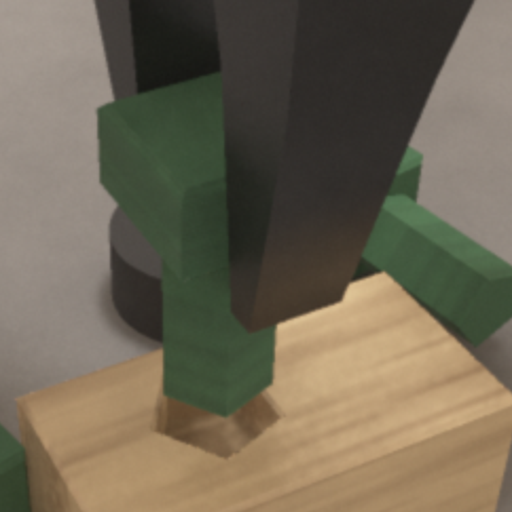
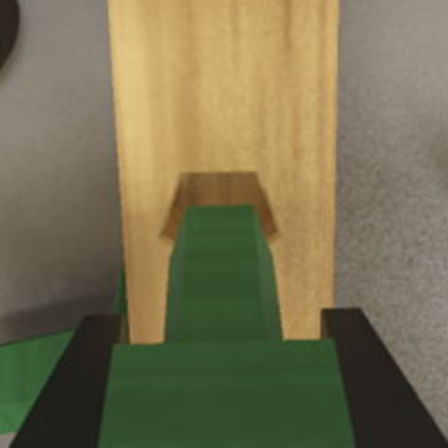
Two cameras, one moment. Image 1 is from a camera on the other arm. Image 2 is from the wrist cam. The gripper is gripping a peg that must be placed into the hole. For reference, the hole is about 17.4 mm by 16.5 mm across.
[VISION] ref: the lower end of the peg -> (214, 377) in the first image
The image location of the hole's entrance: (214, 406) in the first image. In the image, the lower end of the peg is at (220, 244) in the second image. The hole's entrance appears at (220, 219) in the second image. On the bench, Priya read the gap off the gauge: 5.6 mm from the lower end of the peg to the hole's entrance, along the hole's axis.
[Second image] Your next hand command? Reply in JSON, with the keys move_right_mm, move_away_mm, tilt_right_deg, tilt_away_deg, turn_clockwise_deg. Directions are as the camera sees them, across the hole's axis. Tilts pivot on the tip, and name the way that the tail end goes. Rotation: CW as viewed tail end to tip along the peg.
{"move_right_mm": 0.0, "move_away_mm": 0.0, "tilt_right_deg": 0, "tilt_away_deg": 0, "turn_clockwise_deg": 0}
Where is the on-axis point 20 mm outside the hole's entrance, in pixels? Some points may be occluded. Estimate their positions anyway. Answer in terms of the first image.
(217, 295)
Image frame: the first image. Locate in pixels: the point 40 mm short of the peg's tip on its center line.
(221, 126)
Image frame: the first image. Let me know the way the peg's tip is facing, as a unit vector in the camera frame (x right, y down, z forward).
[0.05, 0.80, 0.60]
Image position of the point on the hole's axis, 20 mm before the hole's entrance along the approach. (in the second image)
(222, 321)
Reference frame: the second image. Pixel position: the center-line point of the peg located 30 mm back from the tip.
(226, 439)
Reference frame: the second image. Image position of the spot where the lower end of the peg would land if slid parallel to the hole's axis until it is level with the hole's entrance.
(220, 219)
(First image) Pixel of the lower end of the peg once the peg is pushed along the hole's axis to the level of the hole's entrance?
(214, 406)
